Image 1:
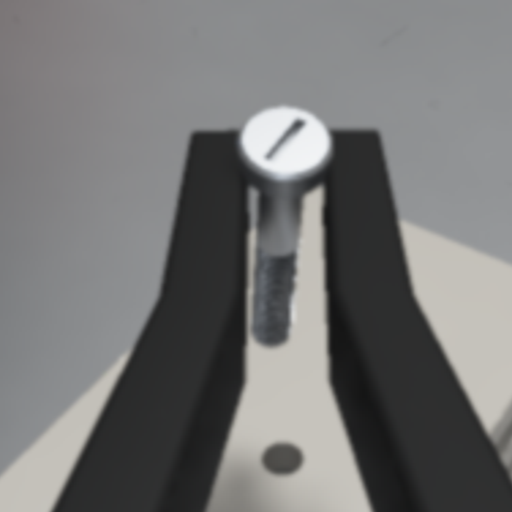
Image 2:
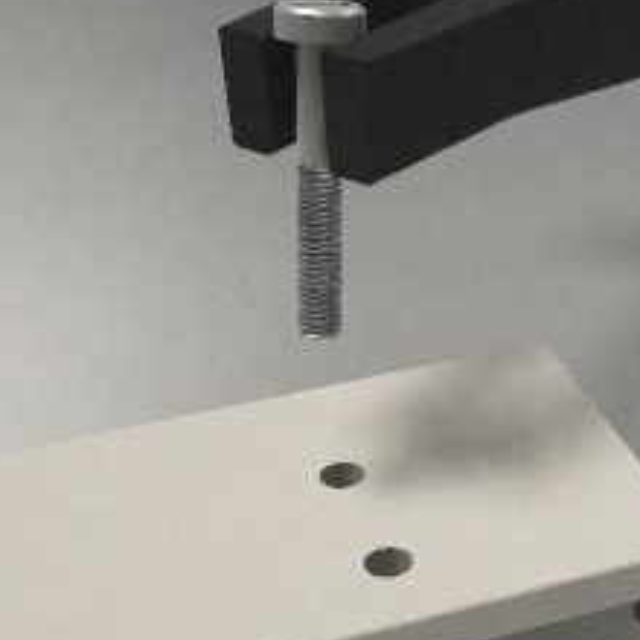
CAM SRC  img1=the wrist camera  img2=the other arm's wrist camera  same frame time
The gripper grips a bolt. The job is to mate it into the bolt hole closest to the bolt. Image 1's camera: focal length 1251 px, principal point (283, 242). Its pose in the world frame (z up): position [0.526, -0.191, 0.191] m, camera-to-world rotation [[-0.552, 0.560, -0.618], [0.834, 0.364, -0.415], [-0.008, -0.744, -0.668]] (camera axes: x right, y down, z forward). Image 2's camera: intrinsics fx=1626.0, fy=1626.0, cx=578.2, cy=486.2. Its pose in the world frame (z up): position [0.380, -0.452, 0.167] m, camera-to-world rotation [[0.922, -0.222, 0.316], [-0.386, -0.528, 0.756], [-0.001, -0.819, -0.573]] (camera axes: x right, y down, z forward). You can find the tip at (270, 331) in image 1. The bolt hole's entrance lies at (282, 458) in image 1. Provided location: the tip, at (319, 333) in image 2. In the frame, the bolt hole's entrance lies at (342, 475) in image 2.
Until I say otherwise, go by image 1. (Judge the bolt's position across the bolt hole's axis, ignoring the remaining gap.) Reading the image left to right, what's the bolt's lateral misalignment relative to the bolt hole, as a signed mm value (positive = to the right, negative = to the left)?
-1 mm
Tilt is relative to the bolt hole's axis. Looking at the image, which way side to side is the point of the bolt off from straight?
Left
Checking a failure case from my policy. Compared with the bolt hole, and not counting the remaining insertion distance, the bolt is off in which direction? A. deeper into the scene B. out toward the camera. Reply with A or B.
A
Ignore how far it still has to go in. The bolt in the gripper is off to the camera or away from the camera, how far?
Away from the camera, 3 mm.
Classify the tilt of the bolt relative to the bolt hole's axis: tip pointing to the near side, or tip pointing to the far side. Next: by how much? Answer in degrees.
12 degrees to the far side
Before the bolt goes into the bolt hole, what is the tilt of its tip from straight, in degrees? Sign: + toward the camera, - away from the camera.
-12°
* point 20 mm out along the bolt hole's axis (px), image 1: (281, 373)
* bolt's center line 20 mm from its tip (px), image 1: (276, 251)
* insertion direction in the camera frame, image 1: [0.01, 0.74, 0.67]
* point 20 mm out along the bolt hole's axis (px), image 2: (330, 355)
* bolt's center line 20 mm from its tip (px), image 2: (319, 185)
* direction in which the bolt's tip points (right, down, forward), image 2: [-0.06, 0.92, 0.40]
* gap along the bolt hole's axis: 0.025 m
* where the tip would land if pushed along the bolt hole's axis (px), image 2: (335, 489)
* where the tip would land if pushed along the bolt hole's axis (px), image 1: (273, 442)
